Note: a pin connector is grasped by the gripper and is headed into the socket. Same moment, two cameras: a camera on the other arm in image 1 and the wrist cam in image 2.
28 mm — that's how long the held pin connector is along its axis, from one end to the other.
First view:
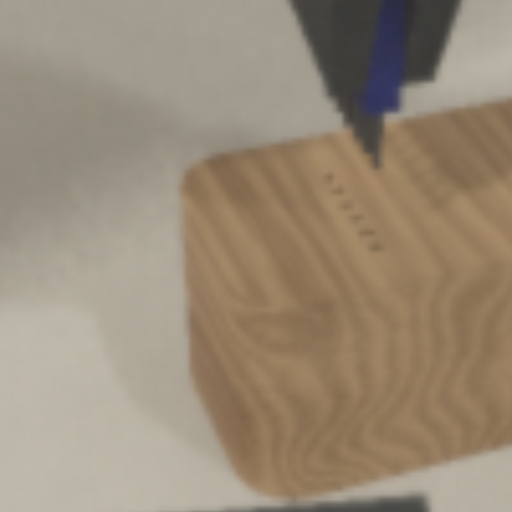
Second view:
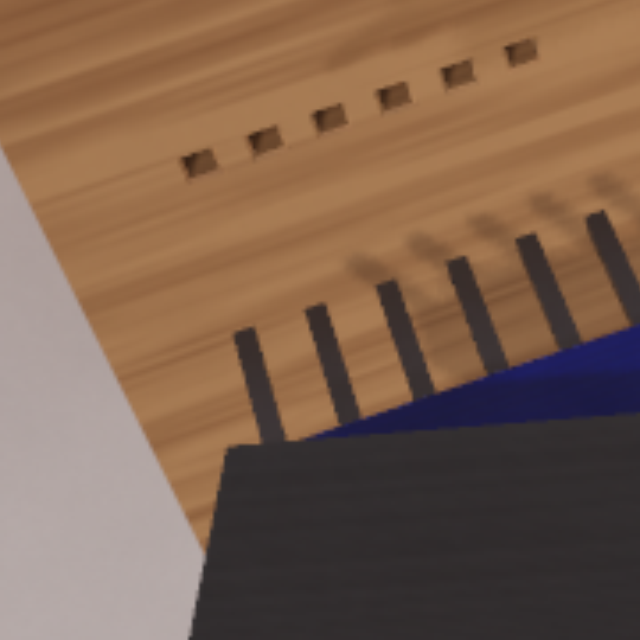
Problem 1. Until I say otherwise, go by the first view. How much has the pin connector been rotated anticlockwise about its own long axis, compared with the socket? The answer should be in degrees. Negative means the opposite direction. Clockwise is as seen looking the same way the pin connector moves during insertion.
-2
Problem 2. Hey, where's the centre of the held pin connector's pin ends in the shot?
x=353, y=131
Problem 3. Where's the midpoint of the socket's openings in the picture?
x=351, y=210
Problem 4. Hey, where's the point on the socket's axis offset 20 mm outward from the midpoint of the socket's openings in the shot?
x=353, y=81
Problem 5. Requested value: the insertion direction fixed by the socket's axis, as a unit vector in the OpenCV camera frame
[-0.02, 0.79, 0.61]
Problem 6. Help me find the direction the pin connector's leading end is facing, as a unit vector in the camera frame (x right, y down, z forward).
[-0.02, 0.79, 0.61]
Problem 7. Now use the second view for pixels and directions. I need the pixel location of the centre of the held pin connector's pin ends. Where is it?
x=422, y=277
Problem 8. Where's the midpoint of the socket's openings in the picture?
x=363, y=109
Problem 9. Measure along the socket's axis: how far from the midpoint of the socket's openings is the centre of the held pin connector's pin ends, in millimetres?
12.6 mm
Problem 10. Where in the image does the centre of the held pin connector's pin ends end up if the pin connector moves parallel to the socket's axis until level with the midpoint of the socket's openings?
x=361, y=110
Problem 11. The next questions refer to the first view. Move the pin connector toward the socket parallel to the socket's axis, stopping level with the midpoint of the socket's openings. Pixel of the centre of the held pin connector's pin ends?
x=351, y=211
